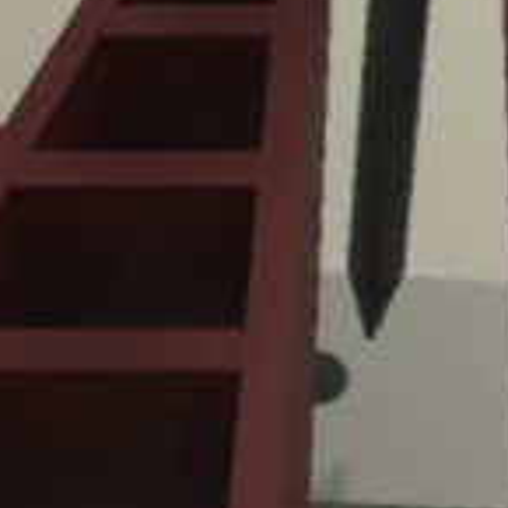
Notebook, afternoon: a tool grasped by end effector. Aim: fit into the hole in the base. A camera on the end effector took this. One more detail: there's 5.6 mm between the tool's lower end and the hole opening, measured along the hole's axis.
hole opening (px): (315, 377)
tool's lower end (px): (369, 336)
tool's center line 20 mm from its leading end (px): (391, 90)
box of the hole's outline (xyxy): [281, 350, 349, 405]
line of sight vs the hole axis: 42.2 degrees
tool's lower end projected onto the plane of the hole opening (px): (364, 397)

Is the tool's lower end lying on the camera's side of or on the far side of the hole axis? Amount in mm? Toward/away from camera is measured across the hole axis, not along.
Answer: camera's side, 1.4 mm

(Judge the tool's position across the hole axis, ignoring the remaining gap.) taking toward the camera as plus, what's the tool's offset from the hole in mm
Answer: +1.4 mm

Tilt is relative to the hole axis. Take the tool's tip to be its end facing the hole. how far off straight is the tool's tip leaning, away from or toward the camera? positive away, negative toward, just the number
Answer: -2.9°

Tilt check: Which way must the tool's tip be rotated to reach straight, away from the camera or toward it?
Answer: The tip must be rotated 2.9° away from the camera.

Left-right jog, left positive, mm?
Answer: 3.5 mm

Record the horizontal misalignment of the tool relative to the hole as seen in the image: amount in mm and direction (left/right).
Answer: 3.5 mm right
